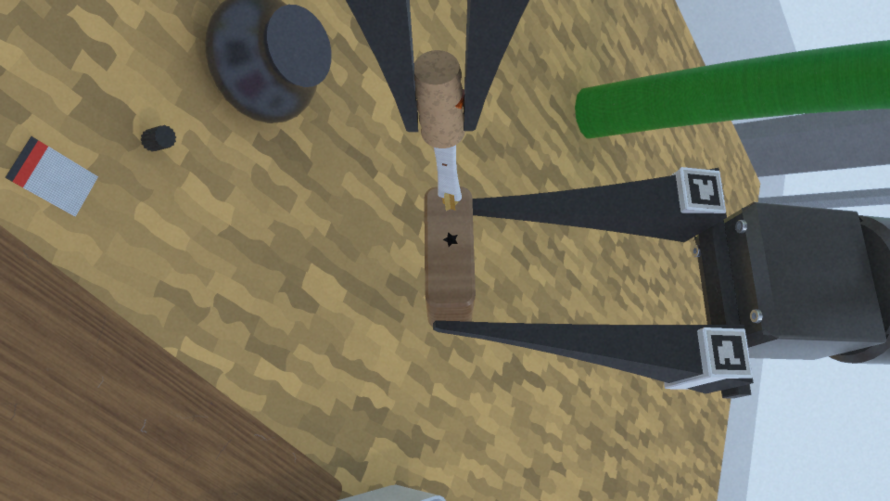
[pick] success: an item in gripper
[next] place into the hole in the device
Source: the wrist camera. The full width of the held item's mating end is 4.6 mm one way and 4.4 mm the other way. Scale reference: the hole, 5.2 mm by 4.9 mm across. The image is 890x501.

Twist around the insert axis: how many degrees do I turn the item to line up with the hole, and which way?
19°, counterclockwise
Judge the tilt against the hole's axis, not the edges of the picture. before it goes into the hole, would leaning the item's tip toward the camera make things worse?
yes
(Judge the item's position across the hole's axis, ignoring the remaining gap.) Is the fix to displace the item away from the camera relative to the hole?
No
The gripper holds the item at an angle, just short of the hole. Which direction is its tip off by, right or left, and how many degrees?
Right, 3 degrees
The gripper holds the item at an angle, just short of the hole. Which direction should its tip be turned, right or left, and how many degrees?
Left, 3 degrees
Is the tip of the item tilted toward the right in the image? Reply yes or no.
yes
